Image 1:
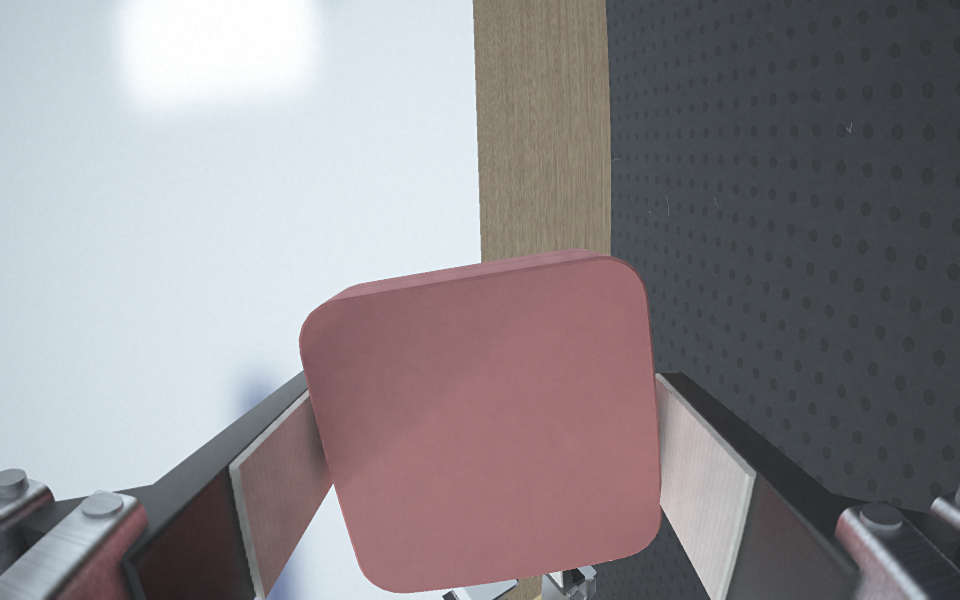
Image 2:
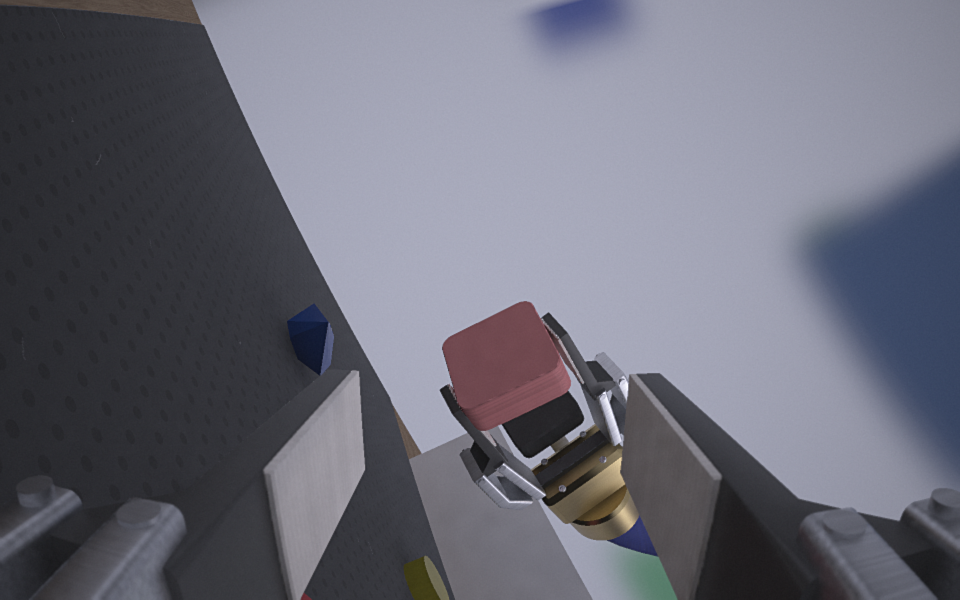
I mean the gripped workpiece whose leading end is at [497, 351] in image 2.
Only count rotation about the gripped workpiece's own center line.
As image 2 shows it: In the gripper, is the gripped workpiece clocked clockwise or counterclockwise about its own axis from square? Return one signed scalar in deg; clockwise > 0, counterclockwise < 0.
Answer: 9.6

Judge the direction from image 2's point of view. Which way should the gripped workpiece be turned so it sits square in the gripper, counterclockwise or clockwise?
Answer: Counterclockwise

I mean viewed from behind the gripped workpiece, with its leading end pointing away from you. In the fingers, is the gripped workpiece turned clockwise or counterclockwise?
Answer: Counterclockwise
